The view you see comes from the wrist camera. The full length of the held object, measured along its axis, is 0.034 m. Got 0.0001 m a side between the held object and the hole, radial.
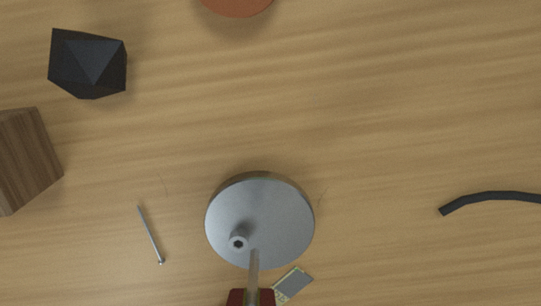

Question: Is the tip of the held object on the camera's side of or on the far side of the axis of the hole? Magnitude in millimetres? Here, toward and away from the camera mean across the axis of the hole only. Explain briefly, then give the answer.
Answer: Tip at (255, 251), hole at (238, 244)
Gap along the axis ≈ 16.1 mm
Pushed straight in, it lands at (256, 231)
Its miss has a component of 14.4 px towards the camera
Scale that way ≈ 1.47 px/mm
Offset = 14.4 / 1.47 = 9.8 mm
Answer: Camera's side, 9.8 mm
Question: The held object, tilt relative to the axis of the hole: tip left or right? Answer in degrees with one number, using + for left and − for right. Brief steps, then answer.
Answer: Tip at (255, 251)
30 mm back along its center line: (251, 300)
If it were straight, that would be at (251, 300)
The difference has a component of 0.0 px left
At about 2.4 px/mm, that's 0.0 / 2.4 = 0.0 mm
Its rear end leans asin(0.0 / 30) = 0° that way
Answer: 0
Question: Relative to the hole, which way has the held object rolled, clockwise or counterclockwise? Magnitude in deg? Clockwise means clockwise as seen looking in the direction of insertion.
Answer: Hard to tell from this view: somewhere between 4 degrees clockwise and 27 degrees counterclockwise. A closer look or another angle would help.
